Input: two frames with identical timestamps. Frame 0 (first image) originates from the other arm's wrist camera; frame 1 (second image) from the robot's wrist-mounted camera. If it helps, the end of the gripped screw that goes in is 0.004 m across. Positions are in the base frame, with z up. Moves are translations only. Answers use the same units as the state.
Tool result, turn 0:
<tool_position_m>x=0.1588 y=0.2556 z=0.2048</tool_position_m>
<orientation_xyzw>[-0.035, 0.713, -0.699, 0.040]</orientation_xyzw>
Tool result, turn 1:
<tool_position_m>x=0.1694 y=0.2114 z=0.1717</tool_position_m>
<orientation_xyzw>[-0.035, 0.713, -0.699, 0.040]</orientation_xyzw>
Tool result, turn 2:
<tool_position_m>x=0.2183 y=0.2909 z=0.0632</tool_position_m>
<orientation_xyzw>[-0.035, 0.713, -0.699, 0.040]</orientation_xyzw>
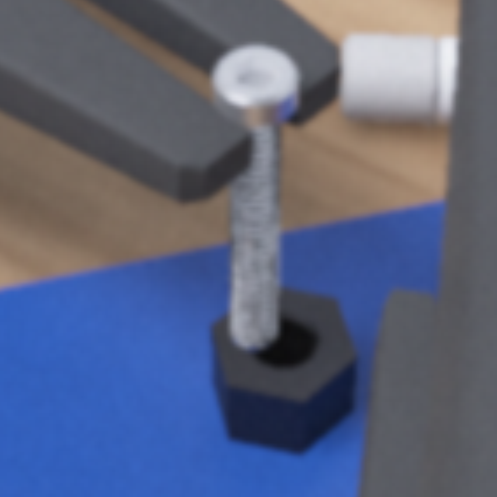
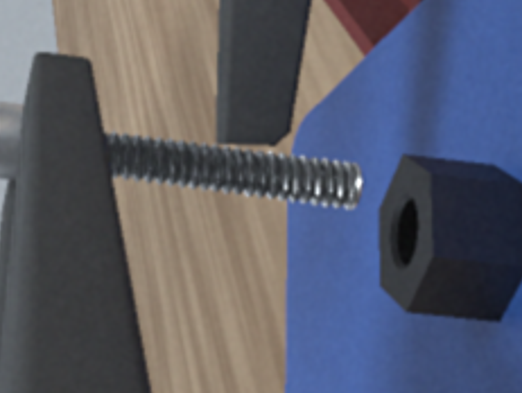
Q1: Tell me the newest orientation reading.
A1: [-0.035, 0.713, -0.699, 0.040]

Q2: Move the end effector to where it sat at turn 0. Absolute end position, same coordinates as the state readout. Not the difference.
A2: x=0.1588 y=0.2556 z=0.2048

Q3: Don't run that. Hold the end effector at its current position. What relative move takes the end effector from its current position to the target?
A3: x=0.0000 y=0.0000 z=0.0000
